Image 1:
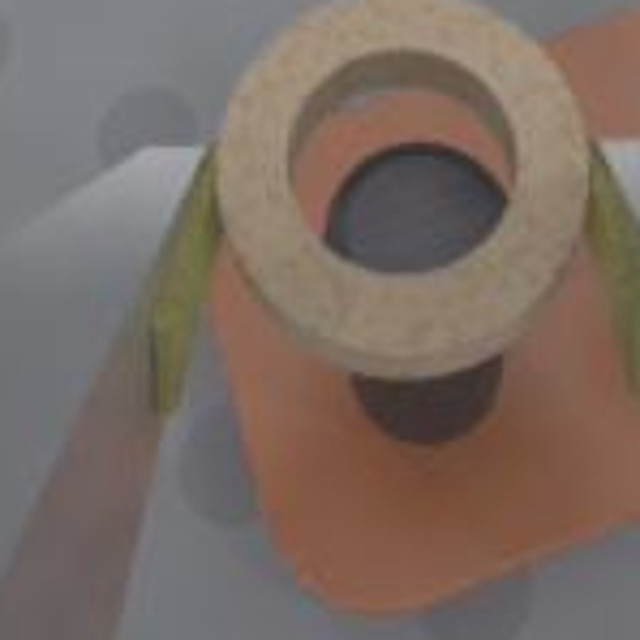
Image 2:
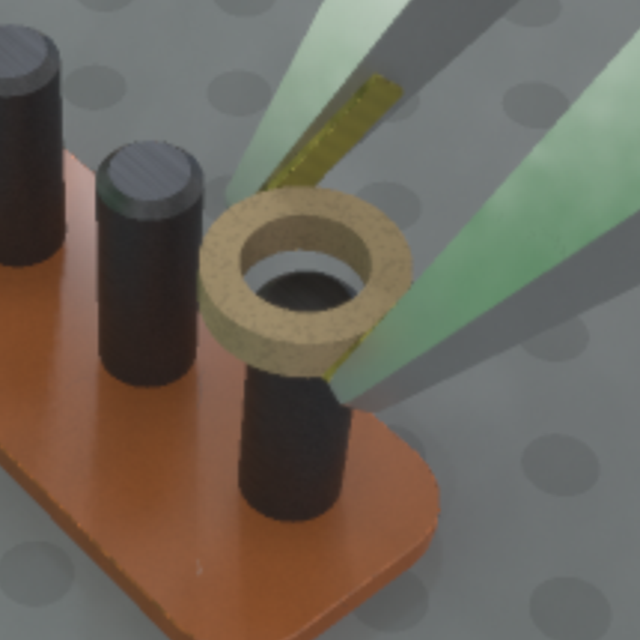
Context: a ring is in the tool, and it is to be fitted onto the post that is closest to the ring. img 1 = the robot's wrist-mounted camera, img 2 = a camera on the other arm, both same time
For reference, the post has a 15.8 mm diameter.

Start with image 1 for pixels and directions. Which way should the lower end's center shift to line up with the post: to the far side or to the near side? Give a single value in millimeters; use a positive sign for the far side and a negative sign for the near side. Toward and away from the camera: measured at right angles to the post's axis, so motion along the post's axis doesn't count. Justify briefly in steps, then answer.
Image 1: lower end at [402, 190], post at [419, 228]
Image 2: lower end at [302, 298], post at [308, 304]
Let g be the gap along the axis, d the offset away from image 1's camera, and s the offset to the right in image 1
s ≈ -1.2 mm
In image 1 it looks 2.8 mm out along the axis: 0.31 g + 0.95 d + 0.02 s = 2.8
In image 2 it looks 0.8 mm out along the axis: 0.65 g - 0.39 d + 0.65 s = 0.8
Solving: g = 3.5 mm, d = 1.8 mm
Final answer: -1.8

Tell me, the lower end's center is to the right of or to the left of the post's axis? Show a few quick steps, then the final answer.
Lower end at [402, 190], post at [419, 228]
Gap along the axis ≈ 3.5 mm
Pushed straight on, it lands at [403, 205]
Its miss has a component of 15.0 px left
Scale that way ≈ 12.44 px/mm
Offset = 15.0 / 12.44 = 1.2 mm
Final answer: left

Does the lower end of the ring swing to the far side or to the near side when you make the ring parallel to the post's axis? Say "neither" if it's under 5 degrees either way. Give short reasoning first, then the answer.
If it were straight, the ring would be seen about 20° from end-on
It's seen about 20° from end-on
Its top leans 20 - 20 = 0°
Final answer: neither
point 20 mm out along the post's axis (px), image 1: [415, 131]
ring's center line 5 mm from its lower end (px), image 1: [402, 166]
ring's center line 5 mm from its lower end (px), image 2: [304, 272]
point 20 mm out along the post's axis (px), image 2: [320, 203]
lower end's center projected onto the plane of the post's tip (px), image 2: [300, 315]

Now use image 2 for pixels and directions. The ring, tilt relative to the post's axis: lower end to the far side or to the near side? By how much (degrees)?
1 degree to the near side
